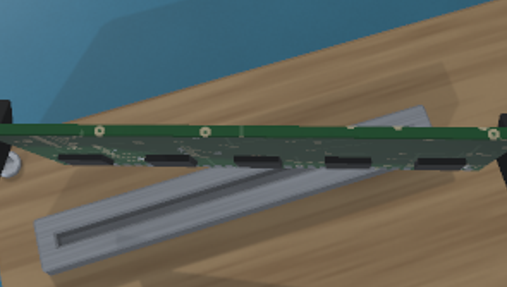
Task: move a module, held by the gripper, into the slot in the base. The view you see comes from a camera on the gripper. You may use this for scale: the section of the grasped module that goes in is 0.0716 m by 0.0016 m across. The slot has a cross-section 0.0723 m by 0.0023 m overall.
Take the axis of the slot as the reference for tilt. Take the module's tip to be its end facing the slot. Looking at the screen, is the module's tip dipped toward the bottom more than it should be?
No
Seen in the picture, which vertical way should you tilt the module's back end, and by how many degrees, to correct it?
Up, 5.7°
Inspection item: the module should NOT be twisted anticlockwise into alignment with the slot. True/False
False
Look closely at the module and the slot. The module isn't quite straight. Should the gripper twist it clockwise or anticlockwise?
anticlockwise
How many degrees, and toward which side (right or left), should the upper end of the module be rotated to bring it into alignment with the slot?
7.3° to the right
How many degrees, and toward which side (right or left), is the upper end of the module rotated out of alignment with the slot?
7.3° to the left
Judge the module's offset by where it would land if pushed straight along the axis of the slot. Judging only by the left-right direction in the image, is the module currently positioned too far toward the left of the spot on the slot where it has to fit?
No
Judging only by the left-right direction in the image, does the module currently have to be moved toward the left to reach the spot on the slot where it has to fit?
Yes
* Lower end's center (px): (266, 163)
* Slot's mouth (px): (241, 184)
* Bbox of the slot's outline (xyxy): [59, 127, 413, 245]
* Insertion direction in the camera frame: [-0.01, 0.45, 0.89]
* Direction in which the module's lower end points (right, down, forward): [0.12, 0.36, 0.92]
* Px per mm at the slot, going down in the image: 5.3
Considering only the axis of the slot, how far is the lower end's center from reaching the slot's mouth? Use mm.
Hard to tell when looking along the axis: probably 16 to 35 mm. A side view would settle it.
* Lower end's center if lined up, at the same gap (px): (244, 163)
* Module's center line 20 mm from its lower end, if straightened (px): (273, 136)
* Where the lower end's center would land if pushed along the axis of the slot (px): (261, 184)
